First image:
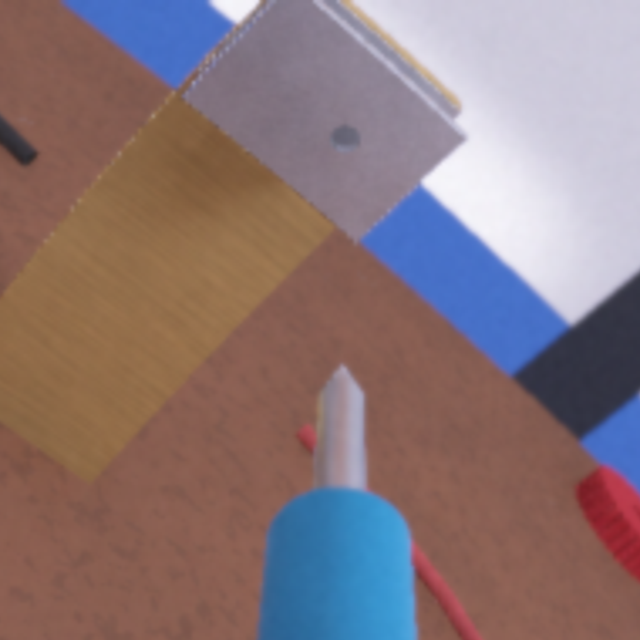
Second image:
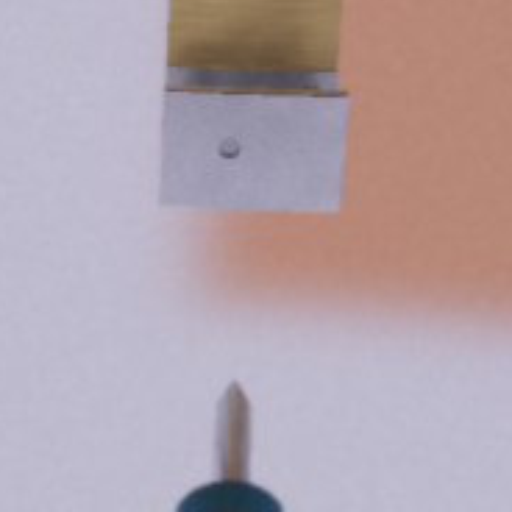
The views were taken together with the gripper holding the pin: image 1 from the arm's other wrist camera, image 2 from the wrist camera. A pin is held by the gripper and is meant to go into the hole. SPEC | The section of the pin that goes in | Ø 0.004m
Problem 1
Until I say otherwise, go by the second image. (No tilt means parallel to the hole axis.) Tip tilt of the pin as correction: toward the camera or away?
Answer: As correction, the tip should be tilted 2.1° toward the camera.
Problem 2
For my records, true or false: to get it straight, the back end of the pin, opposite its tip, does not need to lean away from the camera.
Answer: False
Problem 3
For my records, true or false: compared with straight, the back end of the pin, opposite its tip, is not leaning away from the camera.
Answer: True
